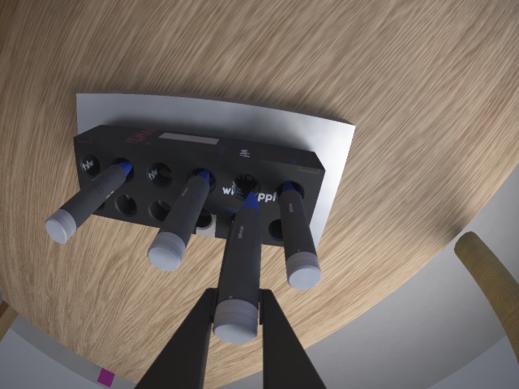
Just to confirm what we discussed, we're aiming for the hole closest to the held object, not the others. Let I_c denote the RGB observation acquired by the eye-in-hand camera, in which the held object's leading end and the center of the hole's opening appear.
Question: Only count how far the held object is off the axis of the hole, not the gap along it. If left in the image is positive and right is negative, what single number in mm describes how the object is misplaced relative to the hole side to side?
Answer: -6.2 mm
